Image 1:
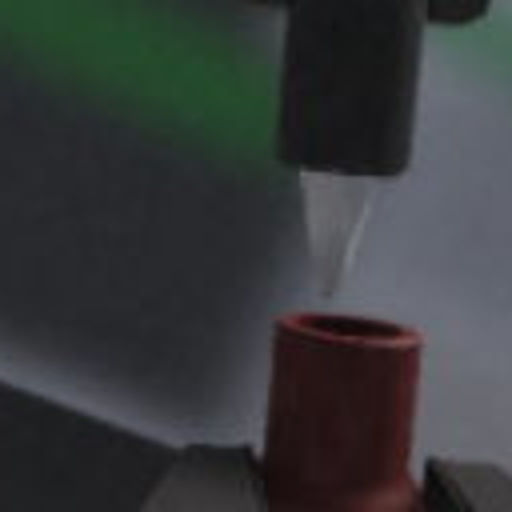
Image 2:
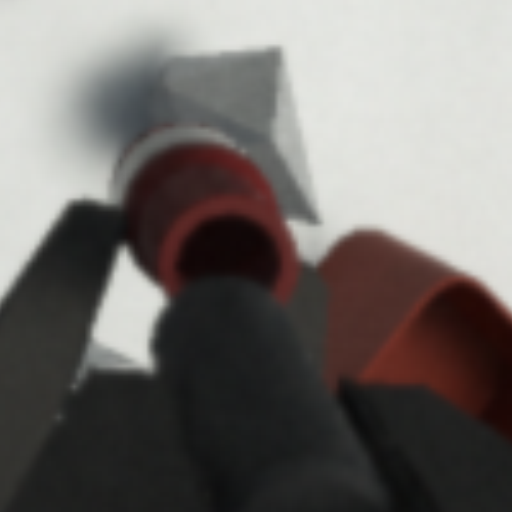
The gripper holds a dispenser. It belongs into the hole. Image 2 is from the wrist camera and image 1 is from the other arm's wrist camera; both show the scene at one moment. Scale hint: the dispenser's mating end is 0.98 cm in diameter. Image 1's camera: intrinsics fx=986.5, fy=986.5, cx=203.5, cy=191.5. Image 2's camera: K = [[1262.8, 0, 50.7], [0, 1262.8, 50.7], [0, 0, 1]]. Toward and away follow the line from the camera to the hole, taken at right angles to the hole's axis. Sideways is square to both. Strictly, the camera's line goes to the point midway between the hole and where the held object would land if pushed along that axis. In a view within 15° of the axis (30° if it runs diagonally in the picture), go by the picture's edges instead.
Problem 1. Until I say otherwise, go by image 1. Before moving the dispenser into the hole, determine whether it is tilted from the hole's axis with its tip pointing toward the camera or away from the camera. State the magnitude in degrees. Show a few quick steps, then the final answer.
If it were straight, the dispenser would be seen about 81° from end-on
It's seen about 78° from end-on
Its back end leans 81 - 78 = 3° toward the camera, so its tip points away from the camera
Answer: 3 deg away

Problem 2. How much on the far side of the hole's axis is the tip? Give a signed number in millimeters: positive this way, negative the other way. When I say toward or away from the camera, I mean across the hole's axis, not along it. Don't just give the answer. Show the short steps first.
Image 1: tip at [328, 297], hole at [348, 326]
Image 2: tip at [200, 291], hole at [228, 265]
Let g be the gap along the axis, d the offset away from image 1's camera, and s the offset to the right in image 1
s ≈ -2.7 mm
In image 1 it looks 3.2 mm out along the axis: 0.98 g + 0.17 d = 3.2
In image 2 it looks -4.7 mm across the axis (right is positive): 0.88 d + 0.48 s = -4.7
Solving: g = 3.9 mm, d = -3.9 mm
Answer: -3.9
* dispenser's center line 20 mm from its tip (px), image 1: [344, 133]
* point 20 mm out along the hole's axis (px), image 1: [362, 166]
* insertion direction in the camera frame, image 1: [-0.08, 1.00, 0.05]
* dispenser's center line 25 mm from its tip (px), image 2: [234, 378]
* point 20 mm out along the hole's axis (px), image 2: [262, 318]
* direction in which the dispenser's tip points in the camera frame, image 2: [-0.03, -0.18, 0.98]
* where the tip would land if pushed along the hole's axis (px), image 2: [194, 281]
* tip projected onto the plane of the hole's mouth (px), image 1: [325, 329]

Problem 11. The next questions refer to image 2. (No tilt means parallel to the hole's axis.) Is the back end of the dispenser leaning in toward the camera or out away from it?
away

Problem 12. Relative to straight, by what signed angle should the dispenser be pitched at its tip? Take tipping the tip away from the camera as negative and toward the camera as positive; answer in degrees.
-2°
